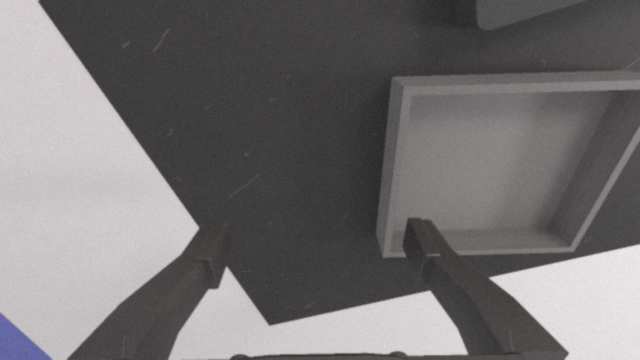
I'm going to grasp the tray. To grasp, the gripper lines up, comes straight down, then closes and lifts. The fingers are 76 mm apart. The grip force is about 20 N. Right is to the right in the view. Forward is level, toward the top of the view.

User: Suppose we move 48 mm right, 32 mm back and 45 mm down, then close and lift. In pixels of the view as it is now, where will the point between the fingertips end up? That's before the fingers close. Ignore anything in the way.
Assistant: [393, 223]

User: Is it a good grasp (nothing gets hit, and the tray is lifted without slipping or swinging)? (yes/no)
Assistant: yes

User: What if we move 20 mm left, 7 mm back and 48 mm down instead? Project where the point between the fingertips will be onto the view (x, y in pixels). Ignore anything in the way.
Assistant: [283, 188]
